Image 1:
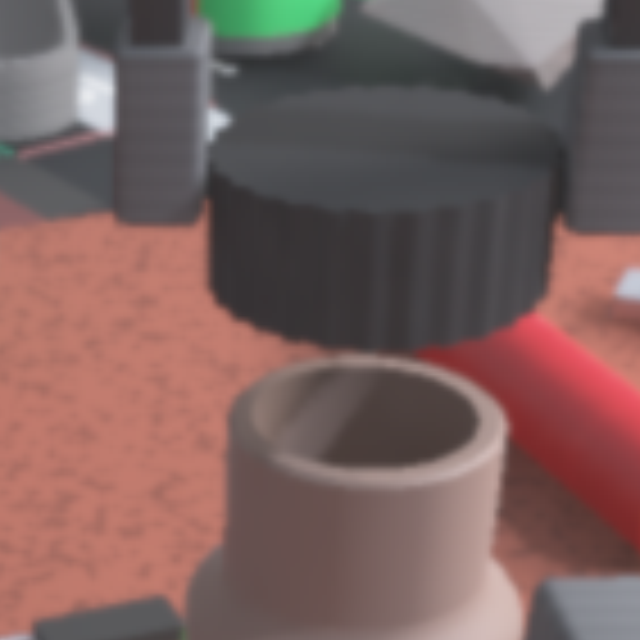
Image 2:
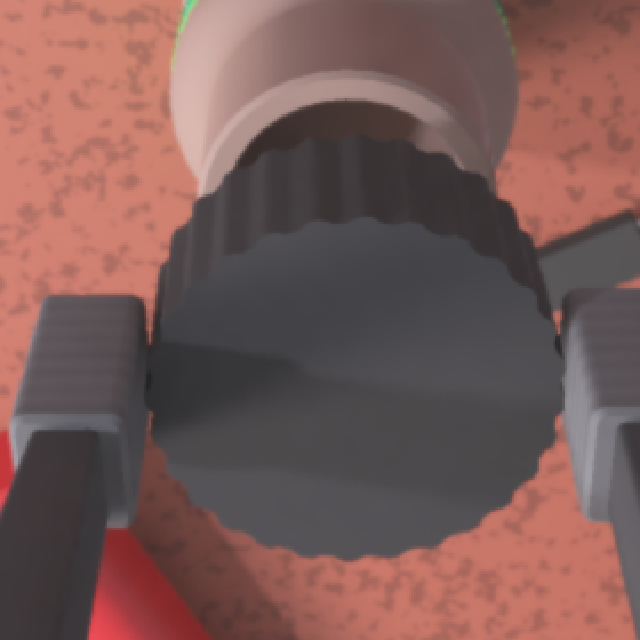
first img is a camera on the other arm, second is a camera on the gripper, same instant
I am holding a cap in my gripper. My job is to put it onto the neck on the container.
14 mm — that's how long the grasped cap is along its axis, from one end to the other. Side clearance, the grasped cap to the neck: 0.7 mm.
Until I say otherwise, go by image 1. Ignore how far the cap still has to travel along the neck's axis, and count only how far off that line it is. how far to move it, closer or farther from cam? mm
closer, 1.4 mm

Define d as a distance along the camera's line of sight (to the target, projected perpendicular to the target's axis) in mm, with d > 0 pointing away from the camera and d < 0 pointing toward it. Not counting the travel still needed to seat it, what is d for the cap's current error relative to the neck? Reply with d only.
1.4
